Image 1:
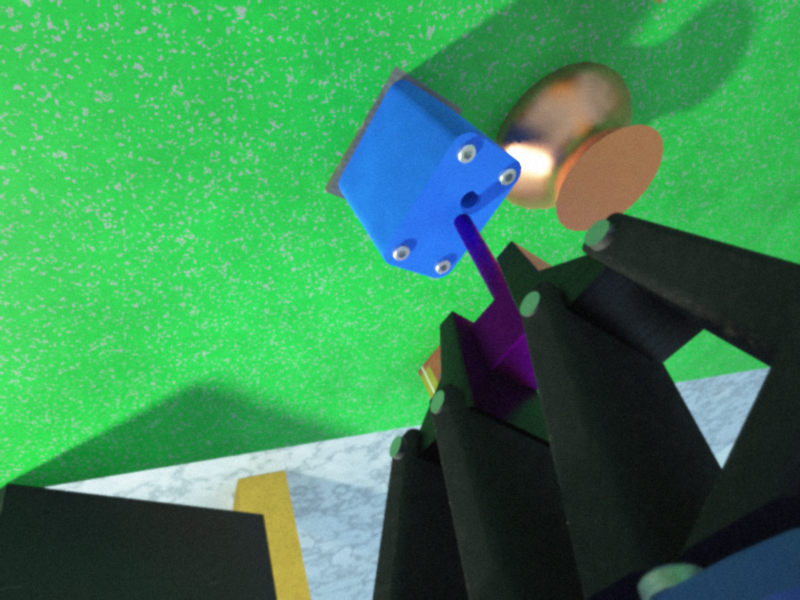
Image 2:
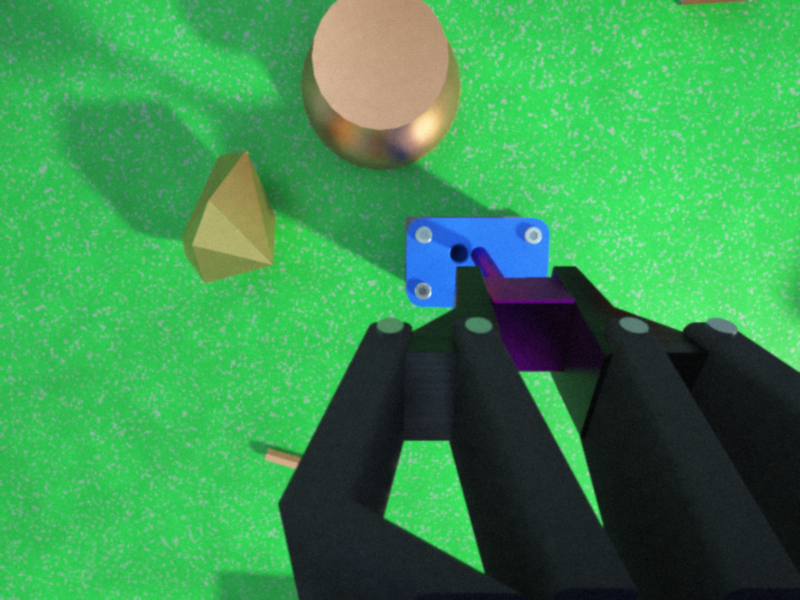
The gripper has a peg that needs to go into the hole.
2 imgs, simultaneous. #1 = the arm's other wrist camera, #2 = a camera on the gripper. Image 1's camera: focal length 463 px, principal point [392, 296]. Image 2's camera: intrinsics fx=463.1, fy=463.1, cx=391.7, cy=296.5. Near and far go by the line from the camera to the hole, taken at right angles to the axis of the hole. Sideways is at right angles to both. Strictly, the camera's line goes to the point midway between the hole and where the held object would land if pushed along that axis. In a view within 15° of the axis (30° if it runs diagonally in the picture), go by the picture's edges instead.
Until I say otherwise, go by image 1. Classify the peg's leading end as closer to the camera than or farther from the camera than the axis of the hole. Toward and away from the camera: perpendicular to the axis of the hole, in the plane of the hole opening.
Farther
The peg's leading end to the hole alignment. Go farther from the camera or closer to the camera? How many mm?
1 mm closer
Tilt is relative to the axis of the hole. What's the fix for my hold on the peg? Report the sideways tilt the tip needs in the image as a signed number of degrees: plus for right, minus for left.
-7°
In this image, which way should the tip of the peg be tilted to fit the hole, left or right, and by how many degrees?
Left, 7 degrees
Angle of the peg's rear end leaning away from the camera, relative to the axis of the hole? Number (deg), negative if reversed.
-12
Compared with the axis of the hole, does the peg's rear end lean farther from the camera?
No
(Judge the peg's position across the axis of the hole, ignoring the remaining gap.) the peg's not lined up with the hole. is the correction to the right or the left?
to the right
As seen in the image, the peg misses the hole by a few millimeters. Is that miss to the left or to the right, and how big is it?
To the left, 6 mm
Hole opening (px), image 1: [470, 200]
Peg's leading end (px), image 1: [462, 221]
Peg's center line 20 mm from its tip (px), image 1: [482, 257]
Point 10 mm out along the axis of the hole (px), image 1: [487, 217]
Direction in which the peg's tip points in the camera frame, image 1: [-0.16, -0.61, 0.78]
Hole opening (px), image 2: [459, 253]
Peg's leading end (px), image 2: [479, 254]
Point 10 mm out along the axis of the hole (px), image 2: [461, 255]
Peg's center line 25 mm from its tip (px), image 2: [495, 281]
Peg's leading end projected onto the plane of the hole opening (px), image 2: [478, 254]
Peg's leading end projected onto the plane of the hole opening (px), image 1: [458, 217]
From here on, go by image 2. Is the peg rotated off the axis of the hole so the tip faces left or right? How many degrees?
3 deg left
